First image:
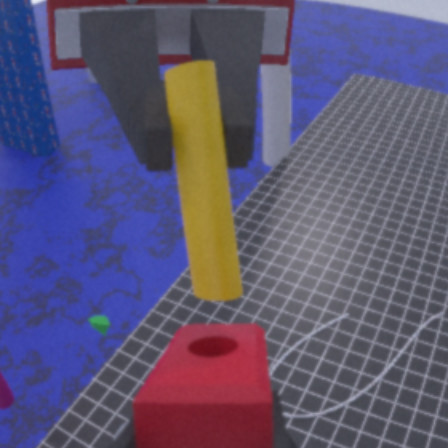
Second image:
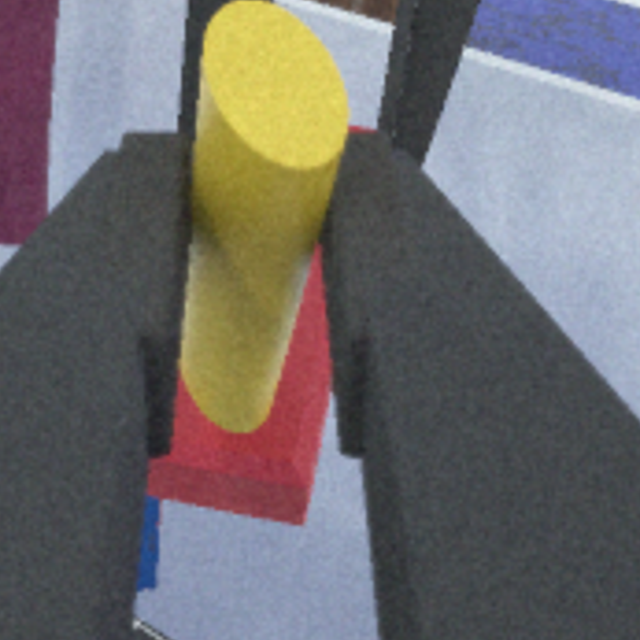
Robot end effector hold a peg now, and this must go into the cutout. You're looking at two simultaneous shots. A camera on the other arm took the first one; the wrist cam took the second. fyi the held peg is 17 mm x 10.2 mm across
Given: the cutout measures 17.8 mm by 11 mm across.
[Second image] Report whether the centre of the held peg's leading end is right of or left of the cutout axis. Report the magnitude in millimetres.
Left, 4.7 mm
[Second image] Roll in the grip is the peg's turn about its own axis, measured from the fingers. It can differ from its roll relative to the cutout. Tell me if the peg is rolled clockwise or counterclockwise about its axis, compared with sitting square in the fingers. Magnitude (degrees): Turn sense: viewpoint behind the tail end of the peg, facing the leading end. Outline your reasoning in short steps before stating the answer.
Across its leading end, its midline runs from (183, 378) to (266, 355)
Square in the fingers, that would run from (181, 365) to (268, 369)
So it's rolled about 19° counterclockwise
Answer: Counterclockwise, 19°
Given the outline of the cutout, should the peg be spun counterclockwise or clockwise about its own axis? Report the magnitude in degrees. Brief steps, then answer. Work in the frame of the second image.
Across its leading end, its midline runs from (183, 378) to (266, 355)
Matched to the cutout, that would run from (182, 357) to (268, 376)
So it's rolled about 31° counterclockwise
Answer: Clockwise, 31°
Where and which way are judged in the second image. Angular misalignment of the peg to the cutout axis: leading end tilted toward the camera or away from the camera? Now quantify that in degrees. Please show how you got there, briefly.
Leading end at (225, 367)
50 mm back along its center line: (270, 106)
If it were straight, that would be at (191, 158)
The difference has a component of 46.3 px away from the camera
At about 11.05 px/mm, that's 46.3 / 11.05 = 4.2 mm
Its tail end leans asin(4.2 / 50) = 5° that way, so its leading end points toward the camera
Answer: Toward, 5°
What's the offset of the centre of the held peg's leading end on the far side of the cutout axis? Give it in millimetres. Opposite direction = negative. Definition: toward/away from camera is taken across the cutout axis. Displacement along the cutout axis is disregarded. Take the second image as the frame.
-13.5
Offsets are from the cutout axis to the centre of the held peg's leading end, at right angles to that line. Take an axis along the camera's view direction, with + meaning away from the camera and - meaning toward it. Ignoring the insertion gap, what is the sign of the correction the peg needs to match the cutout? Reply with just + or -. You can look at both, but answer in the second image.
+
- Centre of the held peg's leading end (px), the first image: (217, 292)
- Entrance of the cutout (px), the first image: (212, 345)
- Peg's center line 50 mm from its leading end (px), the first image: (190, 83)
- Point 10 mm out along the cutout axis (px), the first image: (211, 300)
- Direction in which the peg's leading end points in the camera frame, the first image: [0.12, 0.98, 0.14]
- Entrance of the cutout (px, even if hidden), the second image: (255, 288)
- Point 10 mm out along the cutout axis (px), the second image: (253, 257)
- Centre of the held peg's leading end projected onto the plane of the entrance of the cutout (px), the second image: (229, 391)
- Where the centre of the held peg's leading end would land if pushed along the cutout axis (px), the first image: (218, 330)
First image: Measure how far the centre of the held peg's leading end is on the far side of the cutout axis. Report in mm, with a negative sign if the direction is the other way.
14.2
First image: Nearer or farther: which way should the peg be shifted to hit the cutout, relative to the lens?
Nearer
